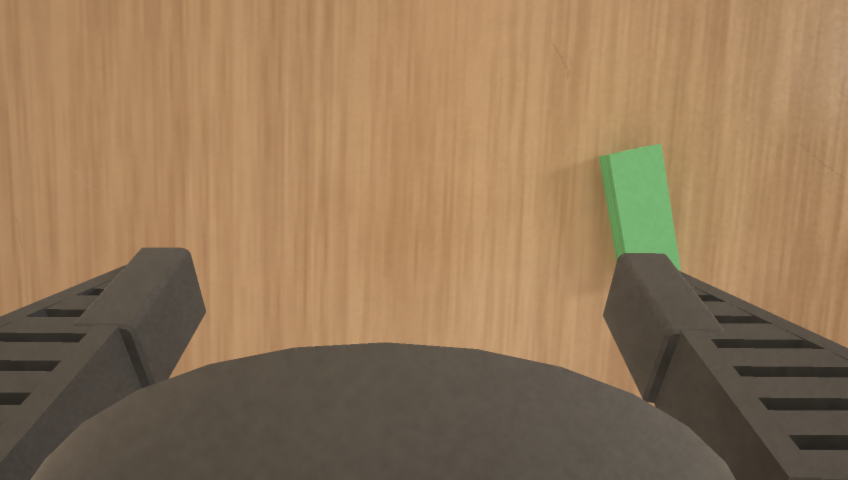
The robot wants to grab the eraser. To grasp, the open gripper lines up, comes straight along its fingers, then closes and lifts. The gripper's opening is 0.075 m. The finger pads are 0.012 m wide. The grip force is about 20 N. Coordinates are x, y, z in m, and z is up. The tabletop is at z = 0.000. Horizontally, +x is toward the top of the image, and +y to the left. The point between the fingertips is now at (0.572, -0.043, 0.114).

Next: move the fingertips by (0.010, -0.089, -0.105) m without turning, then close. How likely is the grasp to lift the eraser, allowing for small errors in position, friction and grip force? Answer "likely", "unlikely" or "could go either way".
could go either way

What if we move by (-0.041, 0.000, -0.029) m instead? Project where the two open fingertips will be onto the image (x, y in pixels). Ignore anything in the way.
(258, 421) and (558, 423)

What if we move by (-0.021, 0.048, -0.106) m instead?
(195, 283) and (385, 285)

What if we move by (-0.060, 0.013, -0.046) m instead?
(233, 459) and (495, 460)

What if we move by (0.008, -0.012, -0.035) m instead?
(306, 224) and (605, 227)

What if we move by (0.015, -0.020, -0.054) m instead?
(349, 193) and (609, 196)

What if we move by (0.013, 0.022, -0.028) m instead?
(153, 203) and (473, 207)

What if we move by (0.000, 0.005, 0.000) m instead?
(173, 282) and (583, 286)

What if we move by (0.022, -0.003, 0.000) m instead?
(210, 162) and (630, 168)
